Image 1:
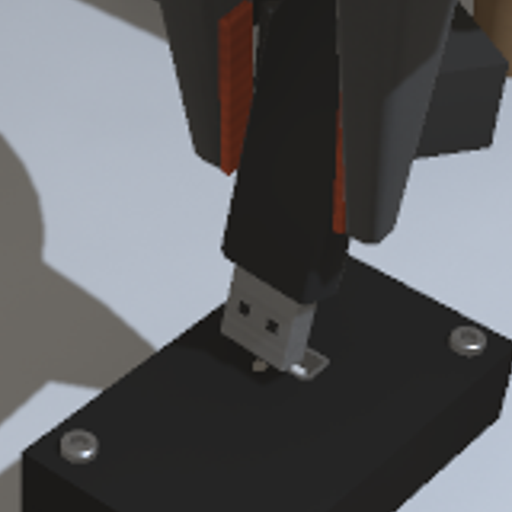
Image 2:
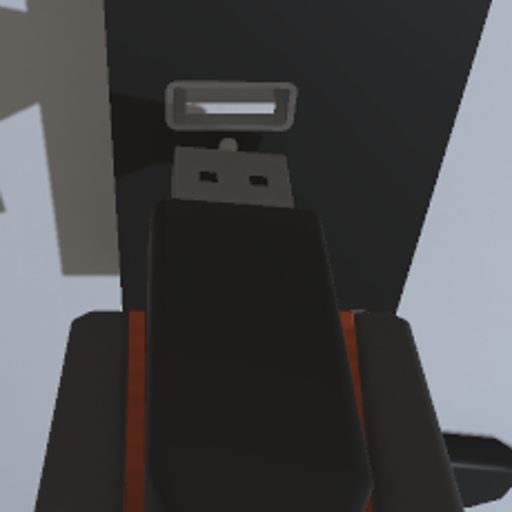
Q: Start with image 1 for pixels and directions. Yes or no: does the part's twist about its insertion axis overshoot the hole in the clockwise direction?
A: Yes
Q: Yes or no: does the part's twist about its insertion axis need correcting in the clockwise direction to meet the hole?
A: No
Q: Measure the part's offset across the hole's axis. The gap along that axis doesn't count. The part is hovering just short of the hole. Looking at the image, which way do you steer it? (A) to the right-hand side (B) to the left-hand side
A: A
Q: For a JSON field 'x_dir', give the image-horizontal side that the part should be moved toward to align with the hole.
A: right
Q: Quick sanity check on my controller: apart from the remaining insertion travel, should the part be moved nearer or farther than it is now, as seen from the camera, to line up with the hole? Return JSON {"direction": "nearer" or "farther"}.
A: {"direction": "farther"}
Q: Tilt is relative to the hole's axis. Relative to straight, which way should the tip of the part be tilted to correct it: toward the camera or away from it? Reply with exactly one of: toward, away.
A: away
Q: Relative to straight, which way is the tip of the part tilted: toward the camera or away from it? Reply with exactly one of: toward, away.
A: toward
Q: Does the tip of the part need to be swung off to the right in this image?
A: Yes.
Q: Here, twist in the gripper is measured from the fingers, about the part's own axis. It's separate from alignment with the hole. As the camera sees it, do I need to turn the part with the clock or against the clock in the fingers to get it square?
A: against
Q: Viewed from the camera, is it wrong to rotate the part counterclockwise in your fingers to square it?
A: No
